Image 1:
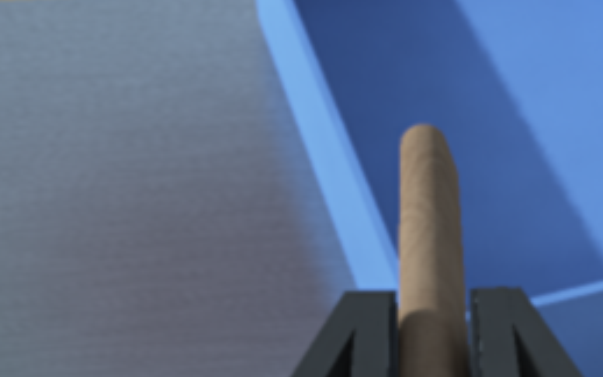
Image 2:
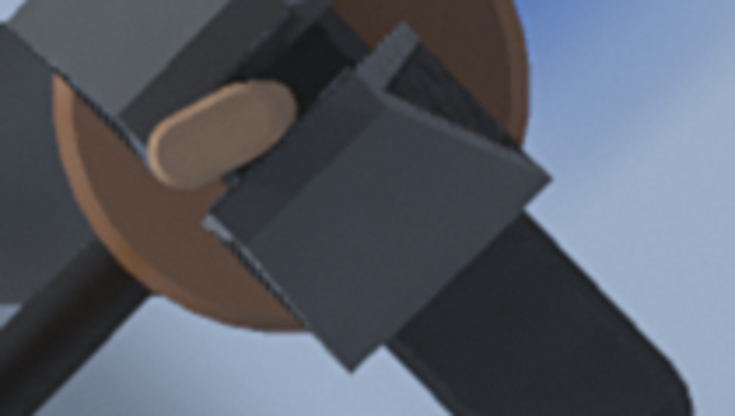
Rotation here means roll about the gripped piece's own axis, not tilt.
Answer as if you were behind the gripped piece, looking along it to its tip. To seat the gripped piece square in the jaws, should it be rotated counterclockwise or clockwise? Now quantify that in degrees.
clockwise, 17°
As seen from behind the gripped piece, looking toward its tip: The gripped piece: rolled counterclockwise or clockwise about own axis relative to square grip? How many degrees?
counterclockwise, 17°
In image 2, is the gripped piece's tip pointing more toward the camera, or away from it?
toward
